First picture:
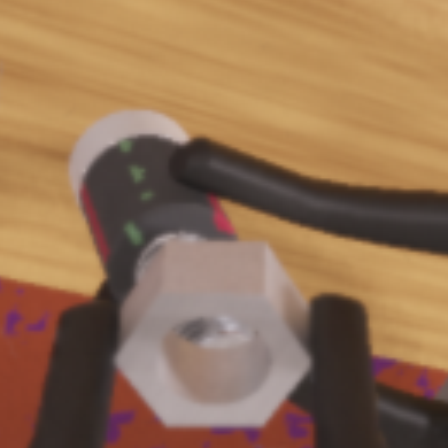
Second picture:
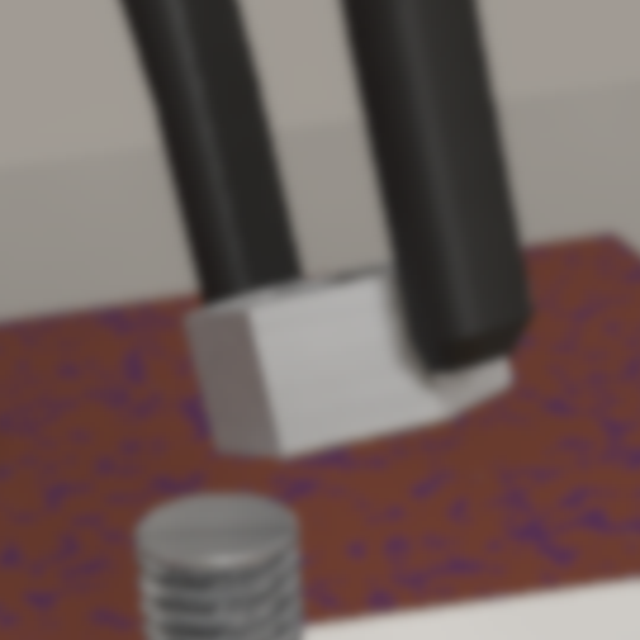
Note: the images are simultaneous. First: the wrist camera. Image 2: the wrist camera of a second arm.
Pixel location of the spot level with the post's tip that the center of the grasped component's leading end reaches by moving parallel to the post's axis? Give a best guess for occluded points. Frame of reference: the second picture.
(365, 474)

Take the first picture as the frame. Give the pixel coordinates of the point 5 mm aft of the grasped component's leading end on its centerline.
(214, 338)

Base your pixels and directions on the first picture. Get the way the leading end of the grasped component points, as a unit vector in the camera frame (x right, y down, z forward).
[-0.03, -0.58, 0.81]

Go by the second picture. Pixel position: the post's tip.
(216, 525)

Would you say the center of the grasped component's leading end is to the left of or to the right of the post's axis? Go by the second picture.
Right

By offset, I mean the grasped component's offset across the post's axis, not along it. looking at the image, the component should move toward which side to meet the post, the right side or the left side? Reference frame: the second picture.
the left side

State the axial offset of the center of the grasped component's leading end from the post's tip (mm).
3.5 mm

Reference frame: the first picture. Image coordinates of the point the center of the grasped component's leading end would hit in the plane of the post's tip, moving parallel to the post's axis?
(207, 286)

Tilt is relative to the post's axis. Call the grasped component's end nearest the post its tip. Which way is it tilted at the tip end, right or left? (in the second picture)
right

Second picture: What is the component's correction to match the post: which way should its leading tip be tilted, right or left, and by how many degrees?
Left, 10.2 degrees

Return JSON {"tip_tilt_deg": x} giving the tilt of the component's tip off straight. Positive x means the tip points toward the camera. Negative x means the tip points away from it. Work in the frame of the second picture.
{"tip_tilt_deg": 13.6}

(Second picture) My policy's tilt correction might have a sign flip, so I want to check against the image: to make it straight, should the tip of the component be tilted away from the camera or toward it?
The tip should be tilted away from the camera.

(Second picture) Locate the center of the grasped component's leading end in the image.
(363, 420)

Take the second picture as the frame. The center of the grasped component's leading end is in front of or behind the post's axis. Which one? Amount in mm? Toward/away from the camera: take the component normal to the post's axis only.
Behind, 6.5 mm

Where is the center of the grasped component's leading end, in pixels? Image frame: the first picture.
(216, 306)

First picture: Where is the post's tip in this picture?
(221, 372)
